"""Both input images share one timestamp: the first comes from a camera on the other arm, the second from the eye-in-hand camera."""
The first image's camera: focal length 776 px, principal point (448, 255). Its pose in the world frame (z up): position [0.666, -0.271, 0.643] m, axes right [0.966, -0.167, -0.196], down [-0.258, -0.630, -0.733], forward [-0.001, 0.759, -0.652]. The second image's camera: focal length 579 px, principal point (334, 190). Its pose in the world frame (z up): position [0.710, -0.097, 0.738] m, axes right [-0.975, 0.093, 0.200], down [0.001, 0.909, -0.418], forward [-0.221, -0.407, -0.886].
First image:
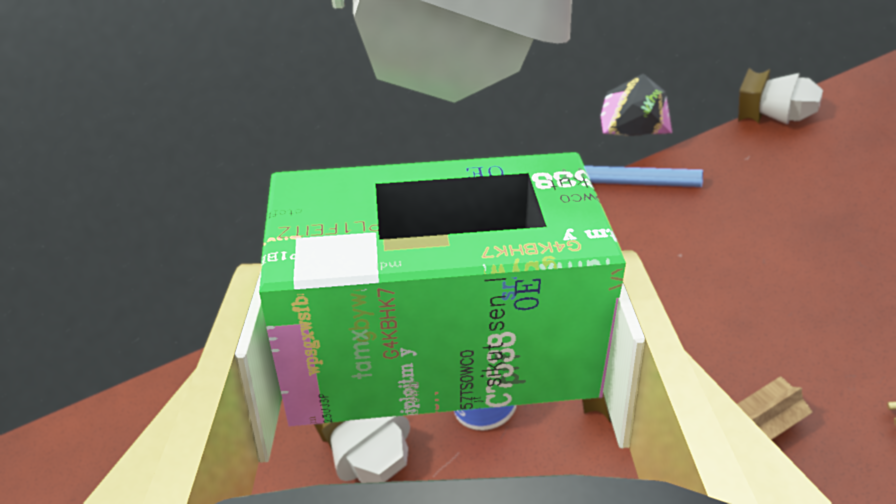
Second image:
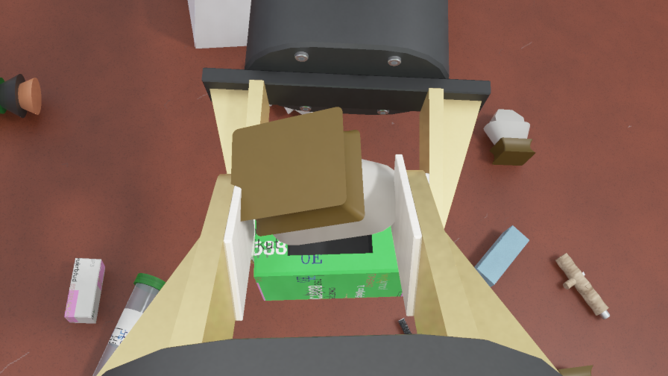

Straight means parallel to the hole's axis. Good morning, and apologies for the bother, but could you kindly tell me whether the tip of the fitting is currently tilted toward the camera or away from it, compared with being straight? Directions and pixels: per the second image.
Away
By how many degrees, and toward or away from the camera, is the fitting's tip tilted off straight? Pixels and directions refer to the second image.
5 degrees, away from the camera.
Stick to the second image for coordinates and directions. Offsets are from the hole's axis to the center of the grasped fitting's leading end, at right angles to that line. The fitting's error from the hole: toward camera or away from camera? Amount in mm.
Toward camera, 4 mm.
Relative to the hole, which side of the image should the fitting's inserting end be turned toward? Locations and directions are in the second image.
Left
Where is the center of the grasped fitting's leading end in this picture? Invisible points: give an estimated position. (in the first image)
(414, 81)
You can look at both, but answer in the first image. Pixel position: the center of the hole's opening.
(457, 204)
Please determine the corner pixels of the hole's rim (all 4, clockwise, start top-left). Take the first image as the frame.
(374, 183), (528, 172), (547, 227), (378, 240)
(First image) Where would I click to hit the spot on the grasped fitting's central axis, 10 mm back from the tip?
(436, 23)
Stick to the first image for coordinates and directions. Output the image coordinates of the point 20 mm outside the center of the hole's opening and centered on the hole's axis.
(457, 100)
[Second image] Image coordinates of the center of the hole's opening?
(329, 230)
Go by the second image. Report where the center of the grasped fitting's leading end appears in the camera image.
(351, 219)
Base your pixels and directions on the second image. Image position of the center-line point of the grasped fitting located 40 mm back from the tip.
(295, 172)
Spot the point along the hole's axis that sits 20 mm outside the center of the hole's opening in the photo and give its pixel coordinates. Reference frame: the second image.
(329, 207)
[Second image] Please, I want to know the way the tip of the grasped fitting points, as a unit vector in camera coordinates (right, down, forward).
[0.36, 0.32, 0.88]
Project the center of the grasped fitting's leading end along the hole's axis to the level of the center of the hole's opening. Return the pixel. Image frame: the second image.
(349, 243)
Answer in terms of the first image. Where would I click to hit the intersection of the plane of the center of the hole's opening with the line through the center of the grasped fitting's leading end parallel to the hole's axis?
(419, 191)
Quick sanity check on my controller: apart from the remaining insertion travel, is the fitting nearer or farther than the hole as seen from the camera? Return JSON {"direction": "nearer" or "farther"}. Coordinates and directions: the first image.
{"direction": "farther"}
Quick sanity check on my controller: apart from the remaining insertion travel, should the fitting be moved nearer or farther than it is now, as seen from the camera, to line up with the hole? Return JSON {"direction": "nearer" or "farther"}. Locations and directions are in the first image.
{"direction": "nearer"}
